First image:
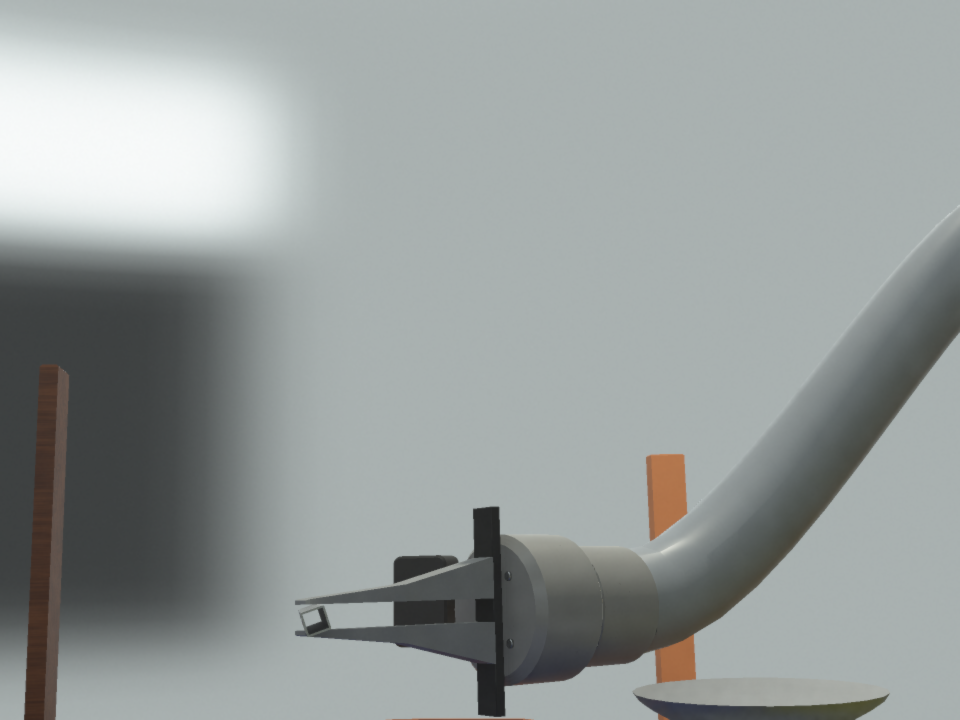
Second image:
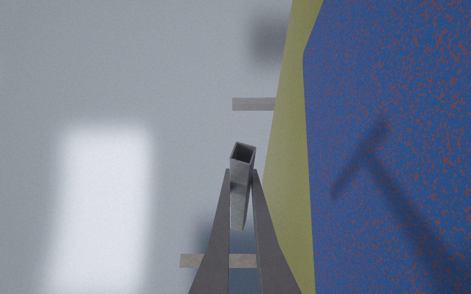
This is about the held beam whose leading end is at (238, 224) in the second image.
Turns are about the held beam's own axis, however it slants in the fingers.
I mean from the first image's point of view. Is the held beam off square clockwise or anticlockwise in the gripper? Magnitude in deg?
anticlockwise, 18°
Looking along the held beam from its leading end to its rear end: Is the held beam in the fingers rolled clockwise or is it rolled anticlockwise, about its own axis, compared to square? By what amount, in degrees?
anticlockwise, 18°
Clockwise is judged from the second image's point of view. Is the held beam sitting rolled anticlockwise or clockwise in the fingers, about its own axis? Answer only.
clockwise
